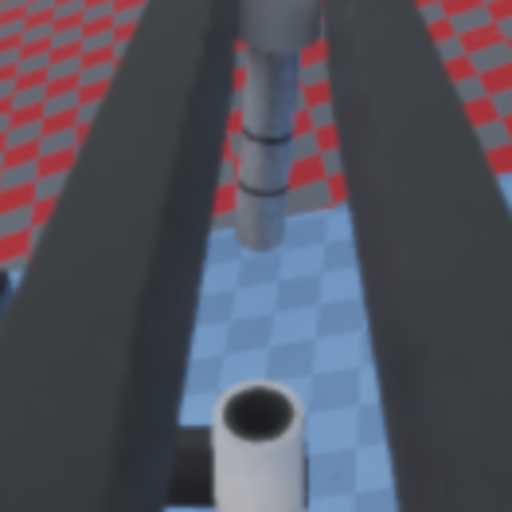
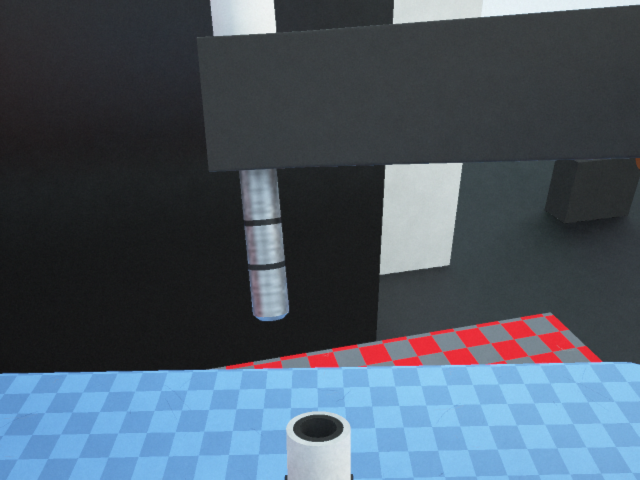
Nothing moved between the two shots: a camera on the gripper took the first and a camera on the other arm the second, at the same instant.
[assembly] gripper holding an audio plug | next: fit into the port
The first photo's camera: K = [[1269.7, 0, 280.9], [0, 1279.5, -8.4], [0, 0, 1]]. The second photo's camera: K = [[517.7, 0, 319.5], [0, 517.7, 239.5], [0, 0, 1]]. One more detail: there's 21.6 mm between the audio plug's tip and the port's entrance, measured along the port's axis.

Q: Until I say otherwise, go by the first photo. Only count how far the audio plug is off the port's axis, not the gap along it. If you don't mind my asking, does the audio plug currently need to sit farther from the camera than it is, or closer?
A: closer

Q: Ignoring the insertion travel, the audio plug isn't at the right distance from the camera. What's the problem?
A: It's too far from the camera.

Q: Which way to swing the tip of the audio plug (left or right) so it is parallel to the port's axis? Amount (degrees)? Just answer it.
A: Right, 4.5 deg

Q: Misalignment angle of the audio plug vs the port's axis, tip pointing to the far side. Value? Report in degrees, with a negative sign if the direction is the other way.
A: -3.3

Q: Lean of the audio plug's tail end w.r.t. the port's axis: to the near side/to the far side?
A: Far side

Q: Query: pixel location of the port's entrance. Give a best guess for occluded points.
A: (258, 413)

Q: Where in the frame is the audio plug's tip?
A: (258, 242)

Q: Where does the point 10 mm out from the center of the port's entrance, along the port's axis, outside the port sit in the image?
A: (257, 356)

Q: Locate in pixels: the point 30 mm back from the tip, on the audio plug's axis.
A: (276, 31)

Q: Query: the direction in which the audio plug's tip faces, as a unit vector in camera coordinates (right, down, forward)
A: [-0.08, 0.90, 0.43]

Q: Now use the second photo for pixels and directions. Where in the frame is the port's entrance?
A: (318, 427)

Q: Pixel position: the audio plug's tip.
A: (271, 317)

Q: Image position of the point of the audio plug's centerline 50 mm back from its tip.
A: (244, 21)

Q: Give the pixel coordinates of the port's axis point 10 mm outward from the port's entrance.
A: (317, 377)

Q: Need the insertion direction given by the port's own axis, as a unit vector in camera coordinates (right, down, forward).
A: [0.01, 0.98, 0.19]

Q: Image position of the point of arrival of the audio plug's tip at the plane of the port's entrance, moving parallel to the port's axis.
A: (275, 430)

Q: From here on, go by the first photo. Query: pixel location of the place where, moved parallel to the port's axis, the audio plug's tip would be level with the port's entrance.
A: (260, 368)
